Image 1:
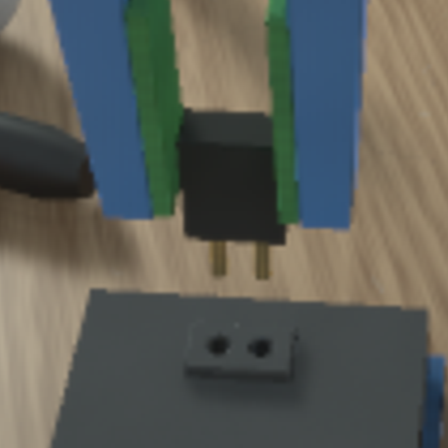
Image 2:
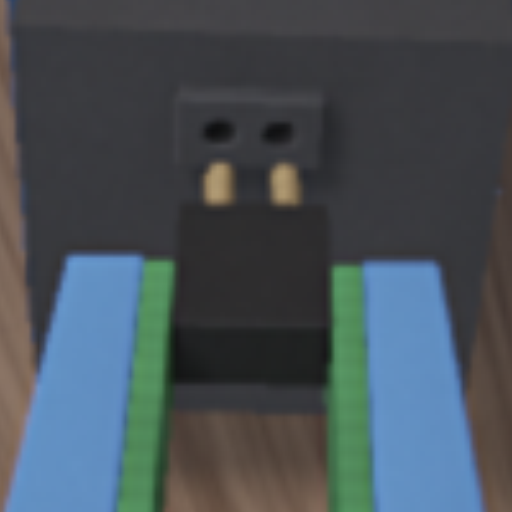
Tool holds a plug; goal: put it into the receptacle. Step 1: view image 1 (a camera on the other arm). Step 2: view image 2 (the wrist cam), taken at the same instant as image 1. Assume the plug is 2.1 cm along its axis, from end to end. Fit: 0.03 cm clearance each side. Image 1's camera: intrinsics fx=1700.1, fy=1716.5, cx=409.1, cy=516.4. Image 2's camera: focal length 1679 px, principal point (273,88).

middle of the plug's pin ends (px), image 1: (241,273)
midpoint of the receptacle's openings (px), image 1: (240,346)
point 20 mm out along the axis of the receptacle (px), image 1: (227,219)
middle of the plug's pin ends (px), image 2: (253,174)
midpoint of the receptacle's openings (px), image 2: (250,135)
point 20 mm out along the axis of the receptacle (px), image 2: (244,302)
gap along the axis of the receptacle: 8.8 mm
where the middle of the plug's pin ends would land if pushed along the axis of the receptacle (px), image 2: (255,106)
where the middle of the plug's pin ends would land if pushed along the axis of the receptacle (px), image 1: (246,326)

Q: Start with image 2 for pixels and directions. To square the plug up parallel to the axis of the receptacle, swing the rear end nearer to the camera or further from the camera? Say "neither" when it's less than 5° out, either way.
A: neither

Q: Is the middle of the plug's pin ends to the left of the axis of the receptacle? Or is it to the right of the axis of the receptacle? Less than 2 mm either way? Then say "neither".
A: neither

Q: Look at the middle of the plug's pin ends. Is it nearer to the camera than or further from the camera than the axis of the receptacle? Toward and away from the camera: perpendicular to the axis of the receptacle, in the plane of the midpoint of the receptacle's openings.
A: nearer

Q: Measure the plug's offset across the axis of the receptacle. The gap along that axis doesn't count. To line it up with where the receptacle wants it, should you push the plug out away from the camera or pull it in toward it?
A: Push out
